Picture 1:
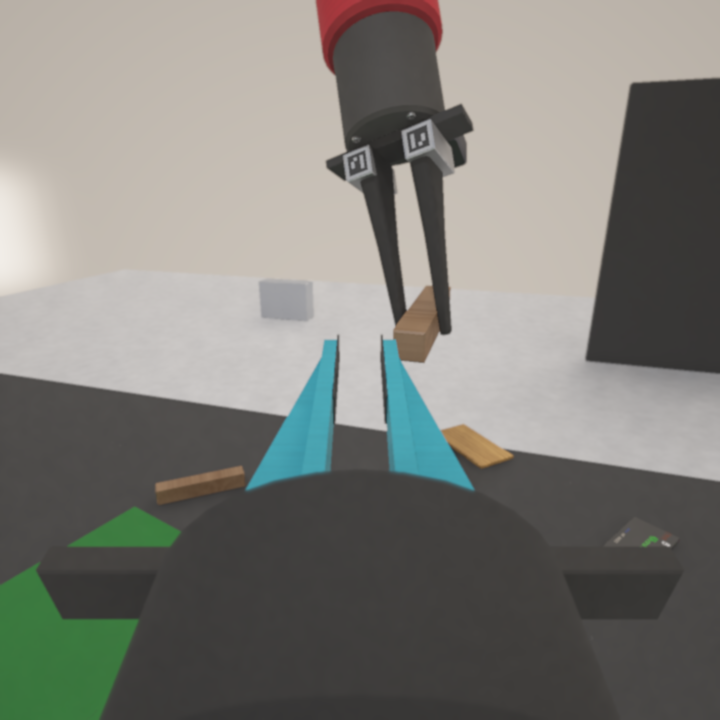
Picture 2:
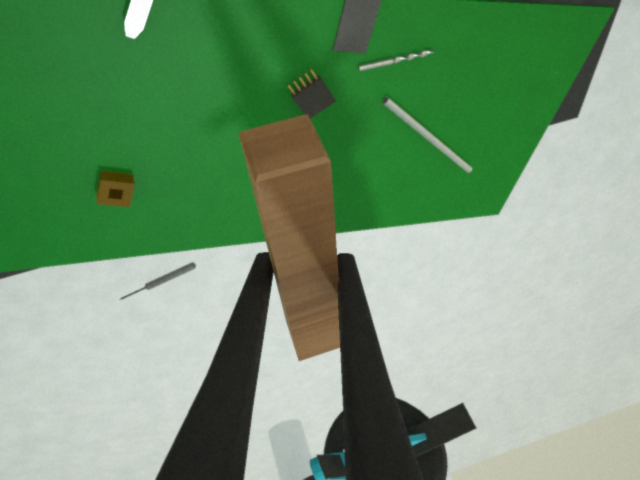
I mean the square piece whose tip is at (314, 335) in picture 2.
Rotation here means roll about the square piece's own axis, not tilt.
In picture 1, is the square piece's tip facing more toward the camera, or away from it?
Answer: Toward

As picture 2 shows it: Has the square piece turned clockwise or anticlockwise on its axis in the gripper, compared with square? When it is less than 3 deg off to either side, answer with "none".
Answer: Anticlockwise

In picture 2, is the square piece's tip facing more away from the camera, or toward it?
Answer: Away

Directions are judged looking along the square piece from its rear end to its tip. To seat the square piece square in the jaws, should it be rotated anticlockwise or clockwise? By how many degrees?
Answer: Clockwise, 18 deg
